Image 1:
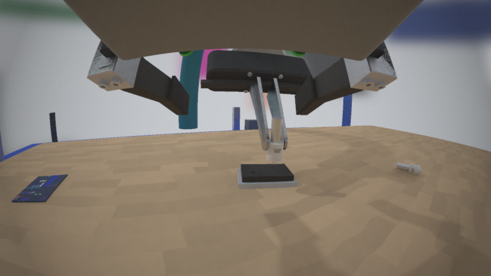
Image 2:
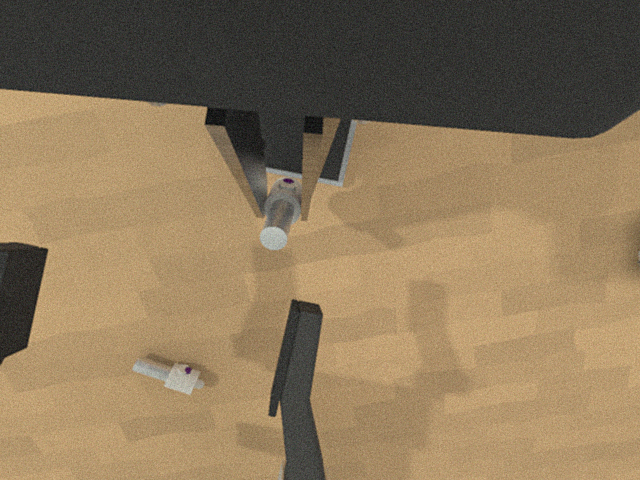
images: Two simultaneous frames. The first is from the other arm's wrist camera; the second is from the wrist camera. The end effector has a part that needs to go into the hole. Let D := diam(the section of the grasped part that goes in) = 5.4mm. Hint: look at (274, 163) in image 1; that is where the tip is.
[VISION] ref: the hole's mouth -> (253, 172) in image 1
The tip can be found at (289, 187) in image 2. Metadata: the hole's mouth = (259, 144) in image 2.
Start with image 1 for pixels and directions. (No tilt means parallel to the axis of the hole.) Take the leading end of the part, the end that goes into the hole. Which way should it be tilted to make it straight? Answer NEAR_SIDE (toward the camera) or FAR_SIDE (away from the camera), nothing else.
NEAR_SIDE
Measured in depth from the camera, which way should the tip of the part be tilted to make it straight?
Toward the camera
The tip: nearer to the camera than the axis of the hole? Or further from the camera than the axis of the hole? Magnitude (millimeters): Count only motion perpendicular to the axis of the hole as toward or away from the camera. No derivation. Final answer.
nearer, 11.1 mm
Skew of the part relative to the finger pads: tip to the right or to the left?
right
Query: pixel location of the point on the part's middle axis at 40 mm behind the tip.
(277, 121)
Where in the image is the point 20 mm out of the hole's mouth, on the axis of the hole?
(254, 153)
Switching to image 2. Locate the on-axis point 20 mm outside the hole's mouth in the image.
(252, 148)
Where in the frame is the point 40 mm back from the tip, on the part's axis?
(275, 233)
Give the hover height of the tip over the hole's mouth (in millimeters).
14.2 mm
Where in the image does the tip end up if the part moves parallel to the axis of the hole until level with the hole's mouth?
(291, 181)
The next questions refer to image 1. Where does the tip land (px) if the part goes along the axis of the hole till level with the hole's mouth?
(273, 177)
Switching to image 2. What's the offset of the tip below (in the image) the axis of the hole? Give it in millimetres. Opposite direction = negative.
+17.5
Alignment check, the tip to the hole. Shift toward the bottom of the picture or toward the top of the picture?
up
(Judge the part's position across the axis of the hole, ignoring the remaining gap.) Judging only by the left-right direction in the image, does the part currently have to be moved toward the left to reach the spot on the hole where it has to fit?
Yes
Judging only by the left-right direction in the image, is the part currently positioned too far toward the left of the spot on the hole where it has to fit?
No
